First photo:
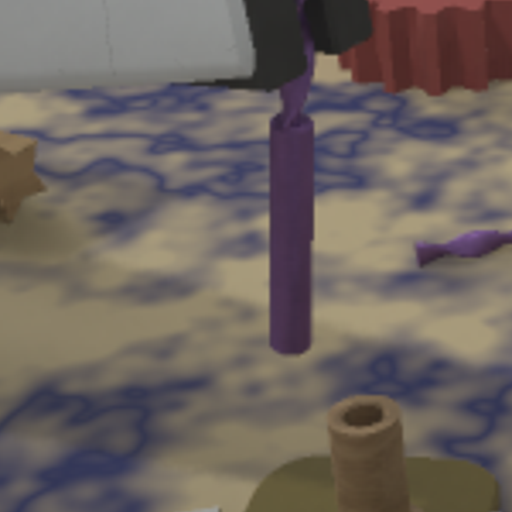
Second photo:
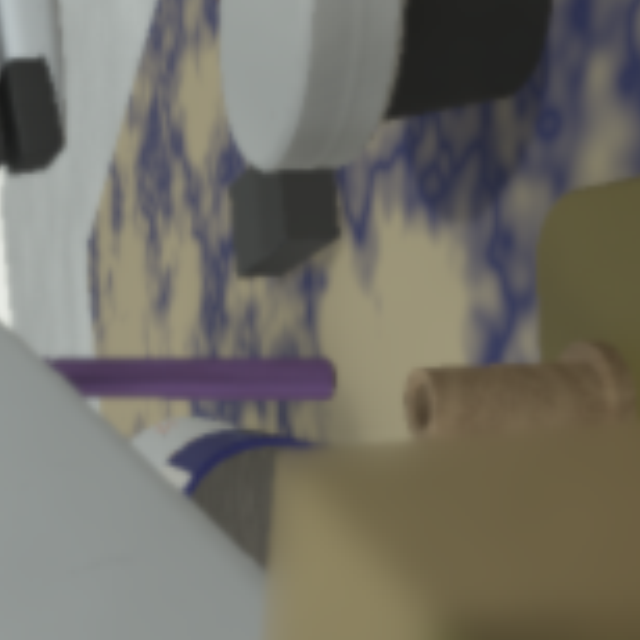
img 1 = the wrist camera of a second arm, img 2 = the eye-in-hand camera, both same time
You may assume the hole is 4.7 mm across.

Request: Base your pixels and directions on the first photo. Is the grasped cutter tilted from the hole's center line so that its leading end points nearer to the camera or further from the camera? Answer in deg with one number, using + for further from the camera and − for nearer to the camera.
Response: 5

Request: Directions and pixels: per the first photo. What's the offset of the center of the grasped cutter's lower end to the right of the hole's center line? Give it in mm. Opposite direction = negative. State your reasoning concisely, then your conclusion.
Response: Leading end at (290, 347), hole at (363, 414)
Gap along the axis ≈ 10.9 mm
Pushed straight in, it lands at (302, 430)
Its miss has a component of 63.1 px to the left
Scale that way ≈ 9.07 px/mm
Offset = 63.1 / 9.07 = 7.0 mm
So: -7.0

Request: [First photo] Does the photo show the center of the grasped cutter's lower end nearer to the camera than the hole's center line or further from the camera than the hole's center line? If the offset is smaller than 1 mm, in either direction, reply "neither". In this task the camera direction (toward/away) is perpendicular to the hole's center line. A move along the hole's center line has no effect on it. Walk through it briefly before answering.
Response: The first photo: leading end at (290, 347), hole at (363, 414)
The second photo: leading end at (332, 378), hole at (419, 406)
Let g be the gap along the axis, d the offset away from the first photo's camera, and s the offset to the right in the first photo
s ≈ -7.0 mm
In the first photo it looks 8.3 mm out along the axis: 0.84 g + 0.54 d + 0.01 s = 8.3
In the second photo it looks -3.2 mm across the axis (down is positive): 0.97 d + 0.24 s = -3.2
Solving: g = 11.0 mm, d = -1.6 mm
So: Nearer

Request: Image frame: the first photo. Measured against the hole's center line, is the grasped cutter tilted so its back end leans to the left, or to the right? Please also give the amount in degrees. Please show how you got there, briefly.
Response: Leading end at (290, 347)
30 mm back along its center line: (291, 99)
If it were straight, that would be at (256, 91)
The difference has a component of 34.6 px to the right
At about 10.31 px/mm, that's 34.6 / 10.31 = 3.4 mm
Its back end leans asin(3.4 / 30) = 7° that way, so its leading end points to the left
So: Right, 7°
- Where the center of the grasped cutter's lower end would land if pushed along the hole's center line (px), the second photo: (443, 374)

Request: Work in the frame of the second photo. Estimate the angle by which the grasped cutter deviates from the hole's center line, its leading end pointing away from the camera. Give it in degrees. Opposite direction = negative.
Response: -7
